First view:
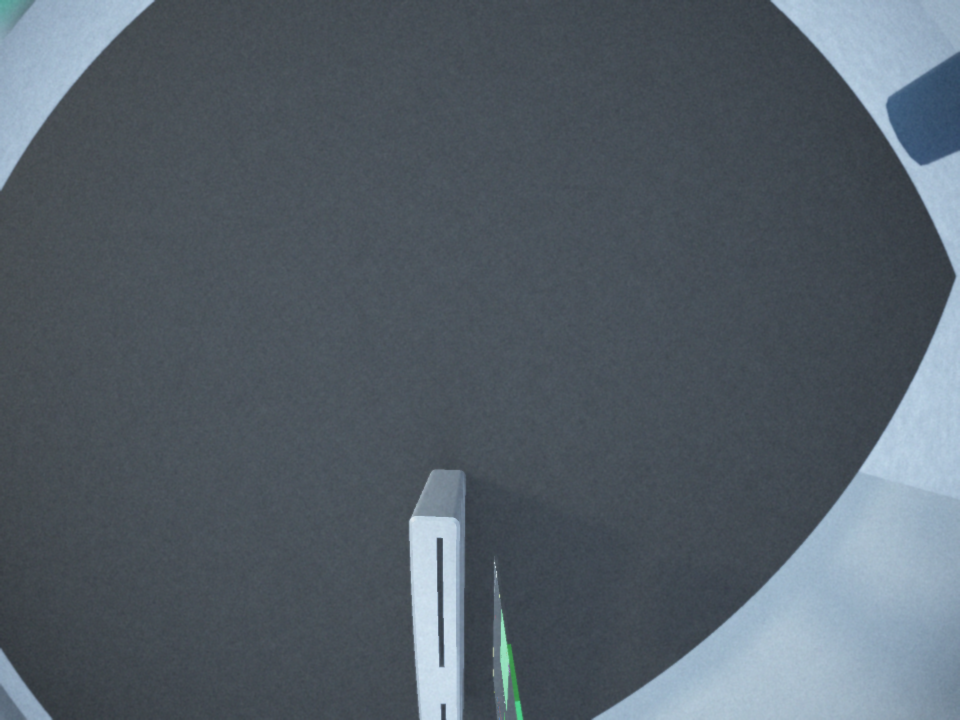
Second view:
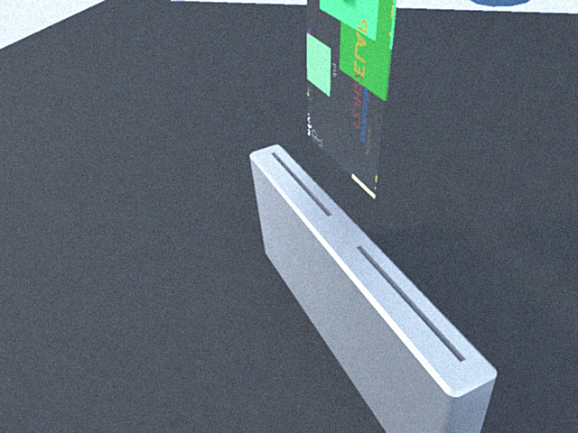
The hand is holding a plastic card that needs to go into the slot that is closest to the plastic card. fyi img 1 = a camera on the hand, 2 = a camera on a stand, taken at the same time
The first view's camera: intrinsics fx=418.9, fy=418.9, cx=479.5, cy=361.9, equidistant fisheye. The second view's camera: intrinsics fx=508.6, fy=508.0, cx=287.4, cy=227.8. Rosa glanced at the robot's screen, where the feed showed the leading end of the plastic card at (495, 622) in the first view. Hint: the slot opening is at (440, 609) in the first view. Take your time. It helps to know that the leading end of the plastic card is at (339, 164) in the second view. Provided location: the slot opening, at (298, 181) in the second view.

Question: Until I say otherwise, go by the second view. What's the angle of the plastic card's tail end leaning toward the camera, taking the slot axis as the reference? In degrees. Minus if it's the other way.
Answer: 2
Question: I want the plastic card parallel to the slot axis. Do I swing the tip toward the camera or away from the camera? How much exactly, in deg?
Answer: Toward, 2°
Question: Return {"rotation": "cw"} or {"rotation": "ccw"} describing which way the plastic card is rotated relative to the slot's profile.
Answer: {"rotation": "ccw"}
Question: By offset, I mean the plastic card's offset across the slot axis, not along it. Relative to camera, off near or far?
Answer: Far
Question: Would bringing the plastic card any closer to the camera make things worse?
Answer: No
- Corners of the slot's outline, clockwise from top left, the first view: (436, 538), (442, 538), (444, 666), (439, 666)
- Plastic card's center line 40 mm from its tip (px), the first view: (505, 710)
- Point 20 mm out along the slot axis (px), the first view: (435, 643)
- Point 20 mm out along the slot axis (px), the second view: (294, 139)
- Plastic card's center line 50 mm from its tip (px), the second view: (343, 48)
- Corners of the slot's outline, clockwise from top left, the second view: (270, 153), (274, 152), (332, 214), (327, 216)
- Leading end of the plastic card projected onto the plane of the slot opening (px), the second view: (339, 171)
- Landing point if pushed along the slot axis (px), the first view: (494, 616)
